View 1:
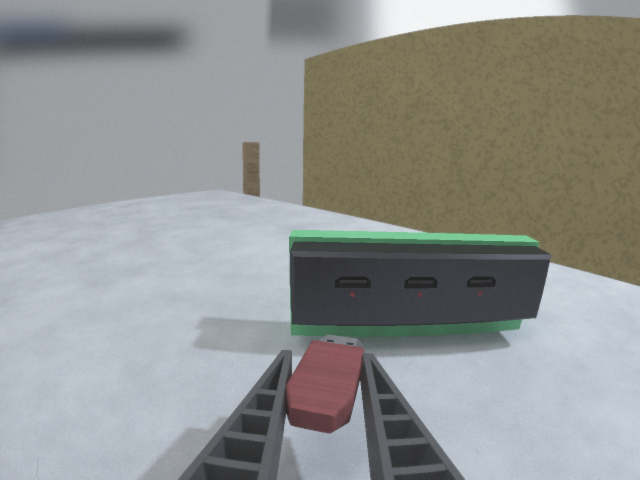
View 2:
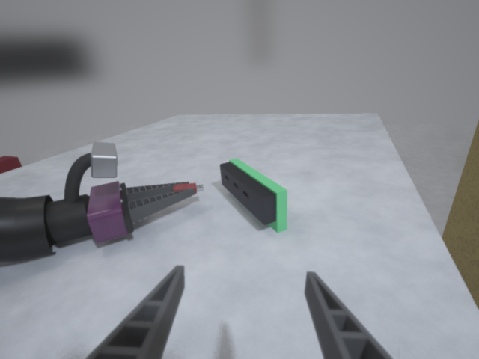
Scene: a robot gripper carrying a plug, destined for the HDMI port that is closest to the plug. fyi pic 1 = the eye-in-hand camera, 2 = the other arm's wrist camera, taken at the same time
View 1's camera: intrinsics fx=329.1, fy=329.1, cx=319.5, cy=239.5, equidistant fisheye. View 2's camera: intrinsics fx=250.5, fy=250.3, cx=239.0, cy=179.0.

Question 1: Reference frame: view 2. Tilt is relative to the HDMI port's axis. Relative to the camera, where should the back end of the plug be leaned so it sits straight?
Toward the camera

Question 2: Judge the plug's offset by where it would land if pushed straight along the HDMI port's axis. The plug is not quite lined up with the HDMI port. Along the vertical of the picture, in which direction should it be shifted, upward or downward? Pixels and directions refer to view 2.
Upward

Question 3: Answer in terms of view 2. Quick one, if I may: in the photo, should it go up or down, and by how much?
Up, 4.4 mm

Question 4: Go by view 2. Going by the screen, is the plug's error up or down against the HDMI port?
The error is down on the screen.

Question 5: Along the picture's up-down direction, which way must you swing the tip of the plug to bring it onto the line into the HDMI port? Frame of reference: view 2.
Upward

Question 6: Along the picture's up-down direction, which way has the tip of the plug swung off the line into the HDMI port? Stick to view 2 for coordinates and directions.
Downward

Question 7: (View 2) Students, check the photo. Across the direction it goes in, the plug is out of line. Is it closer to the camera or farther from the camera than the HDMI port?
Farther
